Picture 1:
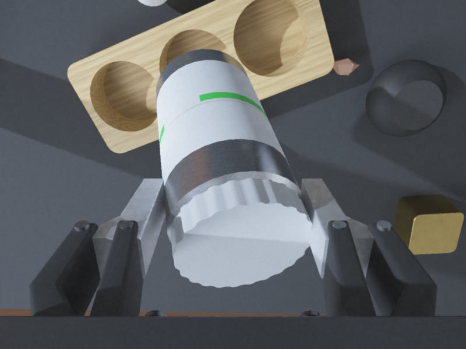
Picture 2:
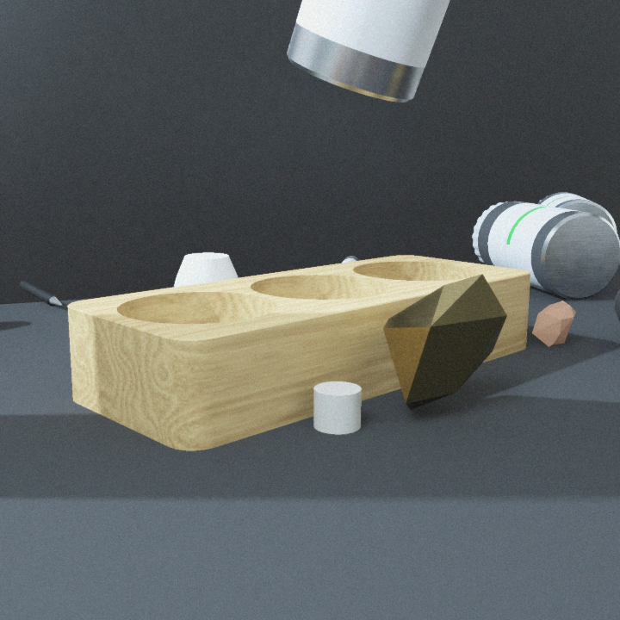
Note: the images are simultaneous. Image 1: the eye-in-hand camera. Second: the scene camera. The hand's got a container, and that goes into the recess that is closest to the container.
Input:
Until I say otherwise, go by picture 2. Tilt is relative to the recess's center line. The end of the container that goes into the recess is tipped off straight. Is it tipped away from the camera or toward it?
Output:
away
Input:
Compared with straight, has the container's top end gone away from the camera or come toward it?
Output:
Toward
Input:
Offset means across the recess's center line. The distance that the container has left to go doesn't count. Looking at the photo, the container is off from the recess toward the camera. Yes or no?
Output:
No
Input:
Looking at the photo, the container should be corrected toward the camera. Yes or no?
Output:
Yes
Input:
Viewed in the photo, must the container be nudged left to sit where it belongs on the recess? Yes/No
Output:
Yes
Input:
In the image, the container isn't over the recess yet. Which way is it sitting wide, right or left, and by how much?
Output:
Right, 12 mm
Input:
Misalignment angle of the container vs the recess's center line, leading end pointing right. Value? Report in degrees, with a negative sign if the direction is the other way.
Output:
-18
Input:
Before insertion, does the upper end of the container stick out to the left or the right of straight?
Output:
right
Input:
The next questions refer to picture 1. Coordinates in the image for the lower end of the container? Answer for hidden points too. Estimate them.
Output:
x=203, y=92
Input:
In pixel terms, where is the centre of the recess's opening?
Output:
x=196, y=68
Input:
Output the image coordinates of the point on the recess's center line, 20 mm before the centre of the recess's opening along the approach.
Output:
x=193, y=72
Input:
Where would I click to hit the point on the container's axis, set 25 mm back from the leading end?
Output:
x=209, y=115
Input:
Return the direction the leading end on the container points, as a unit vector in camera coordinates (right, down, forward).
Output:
[-0.20, -0.69, 0.70]
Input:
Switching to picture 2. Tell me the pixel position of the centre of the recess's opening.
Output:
x=319, y=286
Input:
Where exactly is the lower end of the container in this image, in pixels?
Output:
x=349, y=79
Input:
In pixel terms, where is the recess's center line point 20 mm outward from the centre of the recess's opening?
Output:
x=319, y=242
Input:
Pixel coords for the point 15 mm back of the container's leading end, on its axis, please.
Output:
x=360, y=45
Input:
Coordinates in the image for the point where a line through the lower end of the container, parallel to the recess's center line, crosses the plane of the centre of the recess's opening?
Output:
x=346, y=284
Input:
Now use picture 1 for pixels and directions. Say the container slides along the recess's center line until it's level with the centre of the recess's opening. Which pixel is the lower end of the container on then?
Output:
x=211, y=69
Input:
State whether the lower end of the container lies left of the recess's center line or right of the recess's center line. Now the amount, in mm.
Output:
Right, 13 mm
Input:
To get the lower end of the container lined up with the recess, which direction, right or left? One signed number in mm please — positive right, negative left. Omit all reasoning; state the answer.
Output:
-13
